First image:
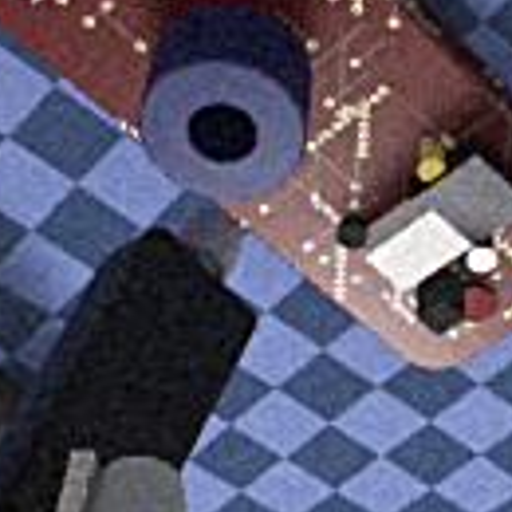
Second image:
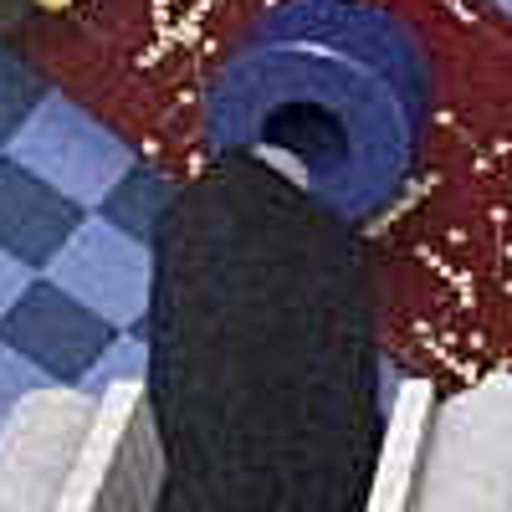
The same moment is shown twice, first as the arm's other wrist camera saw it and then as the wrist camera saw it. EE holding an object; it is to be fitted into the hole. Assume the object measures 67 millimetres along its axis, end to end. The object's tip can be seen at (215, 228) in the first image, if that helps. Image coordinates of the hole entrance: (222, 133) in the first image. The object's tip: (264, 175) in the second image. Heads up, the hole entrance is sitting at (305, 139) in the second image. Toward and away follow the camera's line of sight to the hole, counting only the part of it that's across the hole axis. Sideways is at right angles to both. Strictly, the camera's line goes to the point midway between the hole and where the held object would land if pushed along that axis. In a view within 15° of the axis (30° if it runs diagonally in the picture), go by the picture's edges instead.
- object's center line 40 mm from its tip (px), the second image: (267, 457)
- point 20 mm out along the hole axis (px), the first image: (204, 251)
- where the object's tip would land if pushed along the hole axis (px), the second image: (299, 106)
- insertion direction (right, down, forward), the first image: [0.00, -0.70, 0.72]
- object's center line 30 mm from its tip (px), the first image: (102, 435)
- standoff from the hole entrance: 12 mm
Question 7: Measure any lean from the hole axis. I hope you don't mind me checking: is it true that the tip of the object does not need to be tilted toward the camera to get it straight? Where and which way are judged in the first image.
Yes
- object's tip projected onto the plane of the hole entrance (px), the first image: (225, 158)
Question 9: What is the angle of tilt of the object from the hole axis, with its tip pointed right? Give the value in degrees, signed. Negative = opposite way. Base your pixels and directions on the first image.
+14
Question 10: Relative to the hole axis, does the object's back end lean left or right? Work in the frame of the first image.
left
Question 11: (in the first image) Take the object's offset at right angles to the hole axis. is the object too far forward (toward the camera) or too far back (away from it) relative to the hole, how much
too far back, 3 mm
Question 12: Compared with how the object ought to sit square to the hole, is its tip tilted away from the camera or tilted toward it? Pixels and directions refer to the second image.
Away from the camera
